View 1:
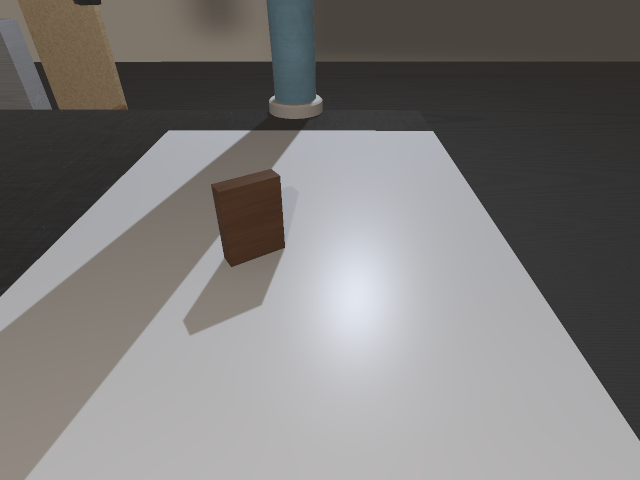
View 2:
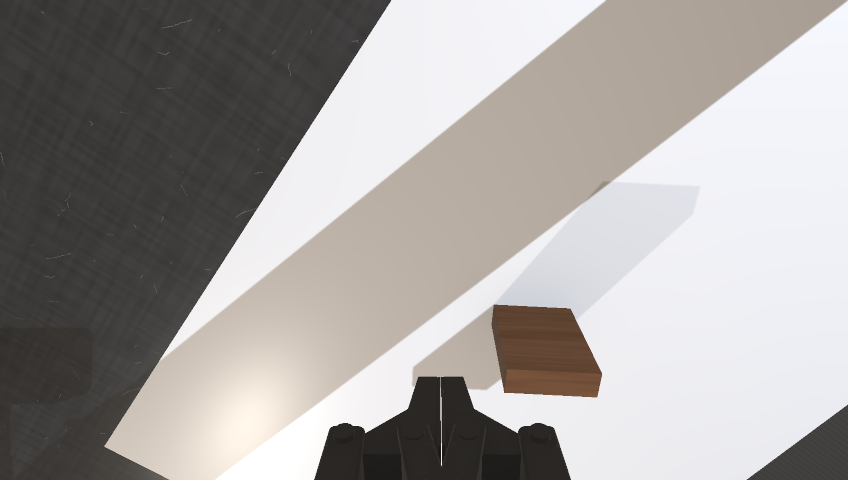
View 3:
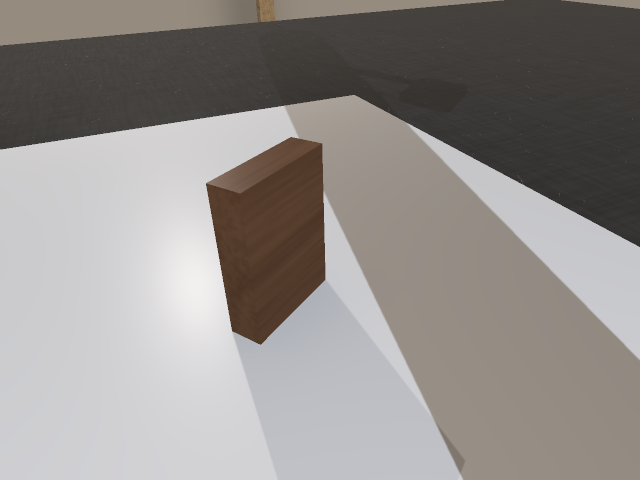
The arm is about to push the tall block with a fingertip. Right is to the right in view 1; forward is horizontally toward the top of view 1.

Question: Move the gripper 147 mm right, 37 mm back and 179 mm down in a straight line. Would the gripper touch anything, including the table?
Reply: Yes.
